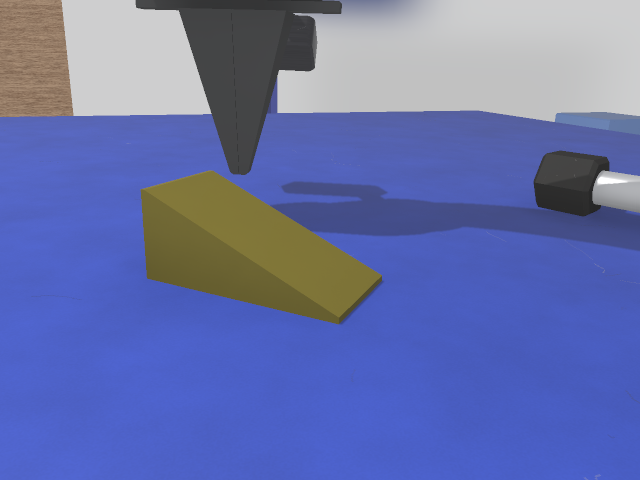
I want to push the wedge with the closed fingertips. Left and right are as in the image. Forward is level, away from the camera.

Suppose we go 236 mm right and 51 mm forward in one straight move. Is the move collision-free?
No
